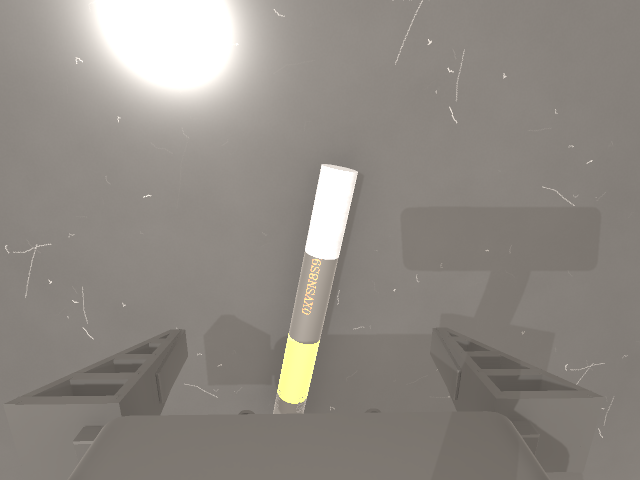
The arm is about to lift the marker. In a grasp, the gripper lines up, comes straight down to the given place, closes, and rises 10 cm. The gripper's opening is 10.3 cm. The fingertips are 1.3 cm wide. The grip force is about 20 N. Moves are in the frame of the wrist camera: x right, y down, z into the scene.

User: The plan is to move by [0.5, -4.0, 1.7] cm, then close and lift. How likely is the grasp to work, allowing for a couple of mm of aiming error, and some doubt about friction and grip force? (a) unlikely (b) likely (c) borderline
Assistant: b
